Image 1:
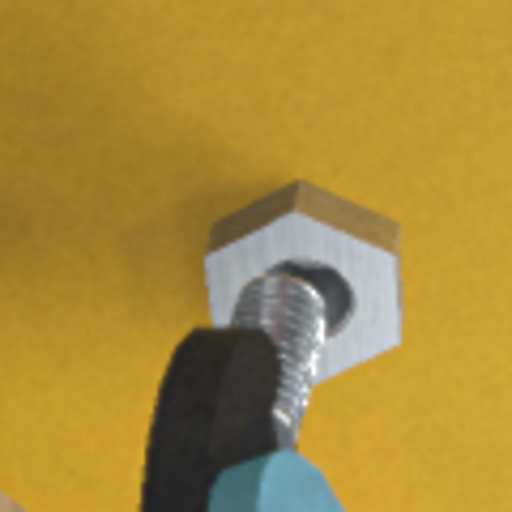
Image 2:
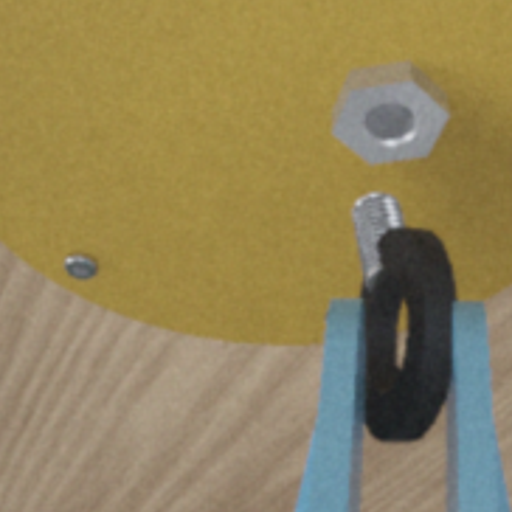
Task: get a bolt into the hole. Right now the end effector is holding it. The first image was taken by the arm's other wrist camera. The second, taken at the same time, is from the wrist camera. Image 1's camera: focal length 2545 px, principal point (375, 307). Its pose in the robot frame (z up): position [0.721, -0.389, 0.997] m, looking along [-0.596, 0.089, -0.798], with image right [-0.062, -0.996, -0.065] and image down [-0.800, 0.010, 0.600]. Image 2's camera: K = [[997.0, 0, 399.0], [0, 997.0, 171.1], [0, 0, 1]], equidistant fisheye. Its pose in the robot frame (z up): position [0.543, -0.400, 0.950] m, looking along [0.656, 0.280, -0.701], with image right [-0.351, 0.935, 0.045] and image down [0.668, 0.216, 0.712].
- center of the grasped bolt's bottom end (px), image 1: (282, 307)
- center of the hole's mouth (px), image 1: (303, 300)
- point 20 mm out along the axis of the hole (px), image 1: (274, 496)
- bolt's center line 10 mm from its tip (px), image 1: (253, 416)
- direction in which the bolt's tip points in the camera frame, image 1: [0.15, -0.66, 0.74]
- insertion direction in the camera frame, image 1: [0.07, -0.60, 0.80]
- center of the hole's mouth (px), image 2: (390, 124)
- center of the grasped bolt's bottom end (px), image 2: (376, 209)
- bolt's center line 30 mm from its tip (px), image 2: (418, 417)
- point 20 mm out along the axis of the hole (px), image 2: (397, 249)
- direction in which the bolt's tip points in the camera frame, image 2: [-0.16, -0.67, 0.72]
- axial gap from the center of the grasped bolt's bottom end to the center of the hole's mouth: 8.8 mm
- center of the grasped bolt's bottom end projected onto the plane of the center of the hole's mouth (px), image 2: (374, 157)
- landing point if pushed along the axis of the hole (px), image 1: (294, 227)
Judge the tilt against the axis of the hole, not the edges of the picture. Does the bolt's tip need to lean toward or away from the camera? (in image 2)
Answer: It needs to lean toward the camera.
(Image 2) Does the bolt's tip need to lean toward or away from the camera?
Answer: It needs to lean toward the camera.
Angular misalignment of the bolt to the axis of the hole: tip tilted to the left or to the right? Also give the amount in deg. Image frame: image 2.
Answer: left, 6.5°
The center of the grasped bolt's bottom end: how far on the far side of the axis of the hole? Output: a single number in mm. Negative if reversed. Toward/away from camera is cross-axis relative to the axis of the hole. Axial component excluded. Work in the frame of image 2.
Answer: 5.7
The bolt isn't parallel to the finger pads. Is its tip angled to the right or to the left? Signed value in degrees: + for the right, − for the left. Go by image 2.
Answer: -10.1
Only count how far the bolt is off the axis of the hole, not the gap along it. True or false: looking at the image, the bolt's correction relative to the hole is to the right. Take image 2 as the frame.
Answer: True
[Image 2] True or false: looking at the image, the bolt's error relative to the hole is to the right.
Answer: False
